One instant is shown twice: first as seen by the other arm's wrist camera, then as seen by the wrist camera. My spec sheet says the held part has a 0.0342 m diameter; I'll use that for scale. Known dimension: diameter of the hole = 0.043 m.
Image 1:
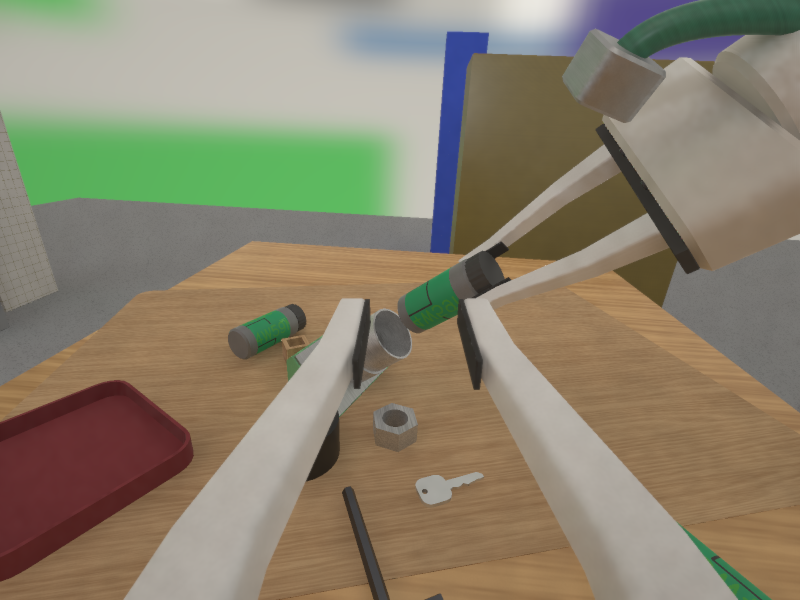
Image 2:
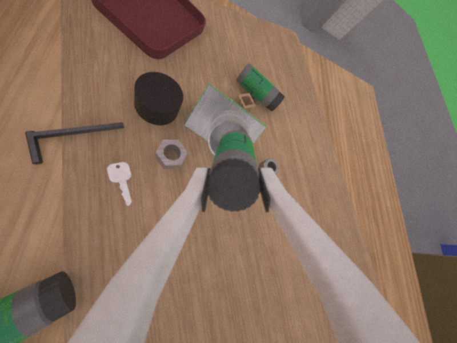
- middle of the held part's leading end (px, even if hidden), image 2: x=235, y=146
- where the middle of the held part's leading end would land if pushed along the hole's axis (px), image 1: x=392, y=325
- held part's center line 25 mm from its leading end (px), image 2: x=235, y=156
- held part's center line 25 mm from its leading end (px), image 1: x=433, y=302
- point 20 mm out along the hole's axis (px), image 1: x=410, y=323
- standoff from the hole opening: 21.8 mm
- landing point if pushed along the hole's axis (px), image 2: x=235, y=140
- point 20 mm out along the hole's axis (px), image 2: x=229, y=147
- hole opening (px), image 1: x=393, y=333
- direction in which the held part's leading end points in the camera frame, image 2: [0.06, -0.43, 0.90]
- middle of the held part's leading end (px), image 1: x=410, y=315
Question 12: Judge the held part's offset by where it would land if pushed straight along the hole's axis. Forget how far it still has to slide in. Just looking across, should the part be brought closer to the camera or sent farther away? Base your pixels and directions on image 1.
closer
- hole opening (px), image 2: x=229, y=141
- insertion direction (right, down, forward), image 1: [-0.71, 0.45, 0.55]
